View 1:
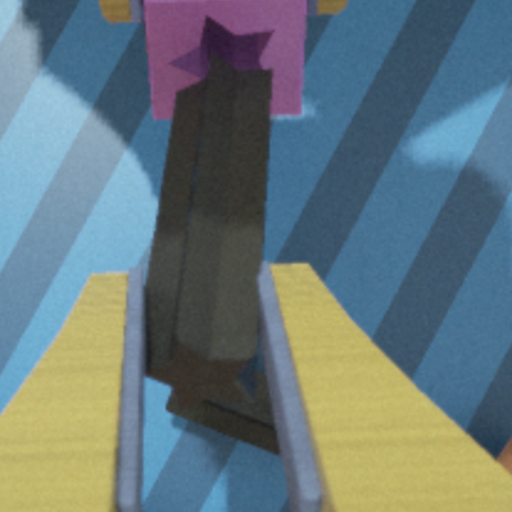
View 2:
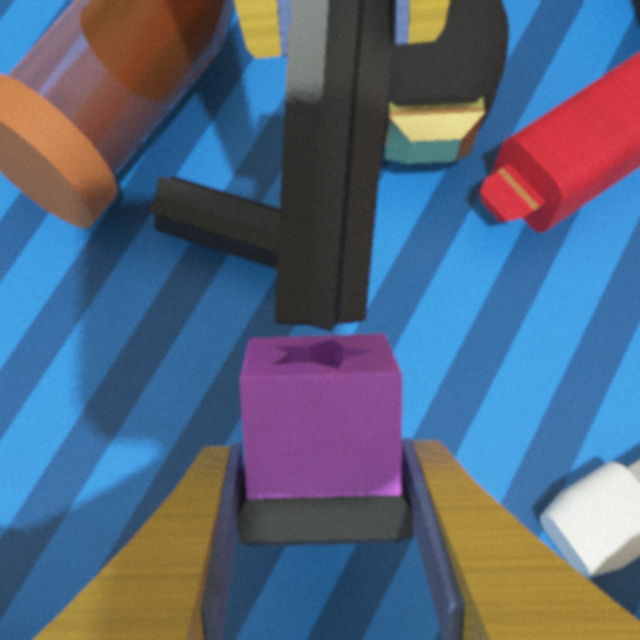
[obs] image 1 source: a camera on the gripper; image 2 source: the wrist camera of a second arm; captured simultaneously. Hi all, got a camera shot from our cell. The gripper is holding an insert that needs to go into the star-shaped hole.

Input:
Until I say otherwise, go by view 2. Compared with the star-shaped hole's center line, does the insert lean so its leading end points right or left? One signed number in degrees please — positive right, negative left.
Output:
-5
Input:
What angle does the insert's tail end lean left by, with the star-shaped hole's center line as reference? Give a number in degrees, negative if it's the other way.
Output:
-5
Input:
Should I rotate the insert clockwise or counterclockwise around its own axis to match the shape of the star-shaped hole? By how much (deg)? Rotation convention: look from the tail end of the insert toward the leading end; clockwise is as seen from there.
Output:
Counterclockwise, 1°
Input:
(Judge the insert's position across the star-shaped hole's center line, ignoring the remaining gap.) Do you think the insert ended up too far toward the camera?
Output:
No
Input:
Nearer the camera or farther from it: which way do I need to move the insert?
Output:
Nearer the camera.
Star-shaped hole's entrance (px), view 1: (225, 61)
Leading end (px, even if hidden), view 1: (229, 90)
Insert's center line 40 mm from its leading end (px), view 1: (203, 336)
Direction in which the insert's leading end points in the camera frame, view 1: [0.13, -0.71, 0.69]
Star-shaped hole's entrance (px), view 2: (318, 353)
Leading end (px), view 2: (315, 320)
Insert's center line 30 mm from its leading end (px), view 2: (332, 74)
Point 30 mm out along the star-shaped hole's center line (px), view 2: (313, 112)
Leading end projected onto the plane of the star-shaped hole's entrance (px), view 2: (316, 350)
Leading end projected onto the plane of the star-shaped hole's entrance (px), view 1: (228, 70)
